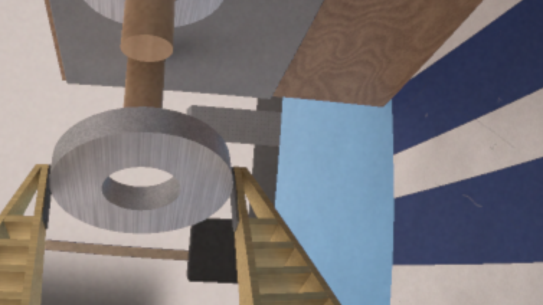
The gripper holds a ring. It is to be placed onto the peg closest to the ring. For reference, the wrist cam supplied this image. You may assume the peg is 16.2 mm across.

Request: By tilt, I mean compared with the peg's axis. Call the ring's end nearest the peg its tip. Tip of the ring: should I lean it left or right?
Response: Right.

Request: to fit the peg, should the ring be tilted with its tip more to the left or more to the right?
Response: right

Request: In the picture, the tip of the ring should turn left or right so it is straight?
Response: right

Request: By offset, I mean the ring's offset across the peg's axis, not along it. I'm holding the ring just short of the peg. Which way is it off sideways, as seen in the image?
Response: Right.

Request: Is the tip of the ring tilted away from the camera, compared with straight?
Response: Yes

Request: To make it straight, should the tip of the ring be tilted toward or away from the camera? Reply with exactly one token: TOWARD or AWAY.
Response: TOWARD

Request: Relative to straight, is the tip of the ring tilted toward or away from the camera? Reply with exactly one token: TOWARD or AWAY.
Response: AWAY

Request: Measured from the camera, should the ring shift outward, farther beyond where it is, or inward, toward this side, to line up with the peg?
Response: Outward

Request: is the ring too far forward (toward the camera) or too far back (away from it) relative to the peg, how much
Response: too far forward, 1.6 mm

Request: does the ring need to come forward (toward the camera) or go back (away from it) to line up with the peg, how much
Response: back, 1.6 mm
